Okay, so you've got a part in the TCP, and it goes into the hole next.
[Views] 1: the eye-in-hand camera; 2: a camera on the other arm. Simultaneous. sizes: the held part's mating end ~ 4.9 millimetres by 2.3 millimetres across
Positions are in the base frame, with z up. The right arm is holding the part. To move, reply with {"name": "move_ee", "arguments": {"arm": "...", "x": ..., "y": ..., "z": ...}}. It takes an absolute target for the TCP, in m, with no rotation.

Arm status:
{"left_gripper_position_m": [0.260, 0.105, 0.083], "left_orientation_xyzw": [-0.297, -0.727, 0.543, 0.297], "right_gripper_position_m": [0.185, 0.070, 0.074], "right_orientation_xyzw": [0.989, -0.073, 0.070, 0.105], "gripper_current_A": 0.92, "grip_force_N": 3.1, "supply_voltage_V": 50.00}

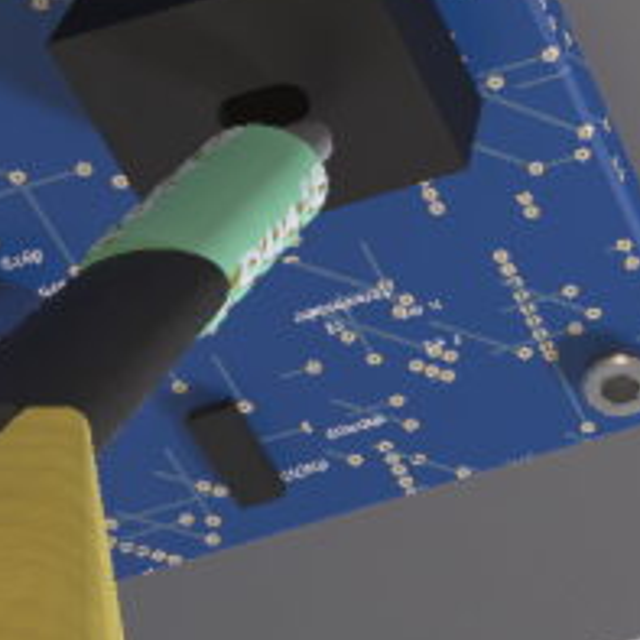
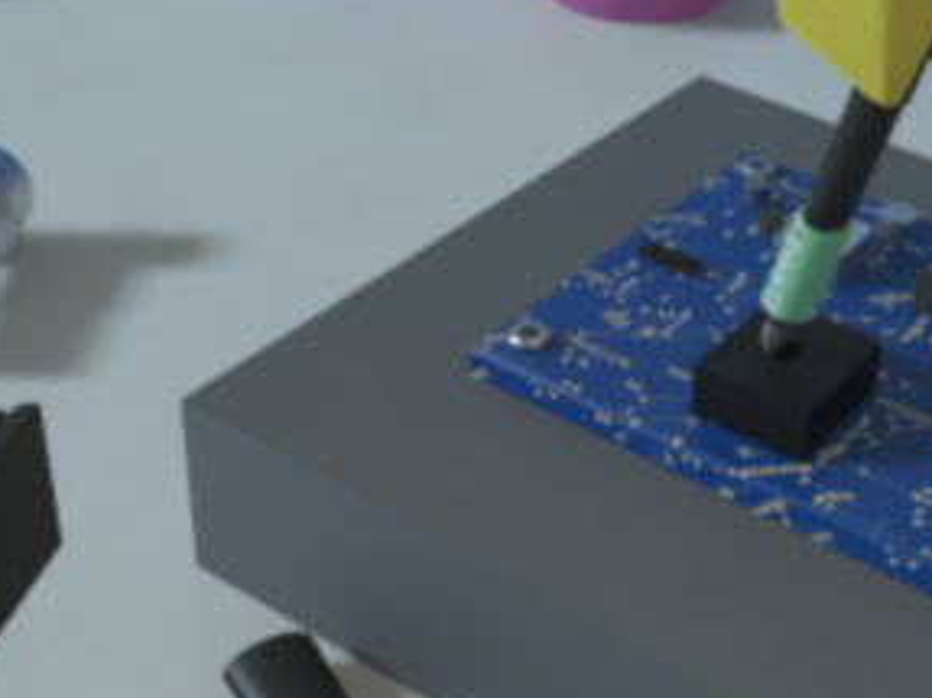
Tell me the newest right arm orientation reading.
[0.989, -0.073, 0.070, 0.105]
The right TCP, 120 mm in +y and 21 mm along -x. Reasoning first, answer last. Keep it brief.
Now at [0.185, 0.070, 0.074]
Move by [-0.021, 0.120, 0.000]
x: 0.185 - 0.021 = 0.164
y: 0.070 + 0.120 = 0.190
z: 0.074 + 0.000 = 0.074
=> {"name": "move_ee", "arguments": {"arm": "right", "x": 0.164, "y": 0.190, "z": 0.074}}
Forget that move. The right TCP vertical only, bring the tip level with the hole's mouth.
{"name": "move_ee", "arguments": {"arm": "right", "x": 0.185, "y": 0.070, "z": 0.072}}
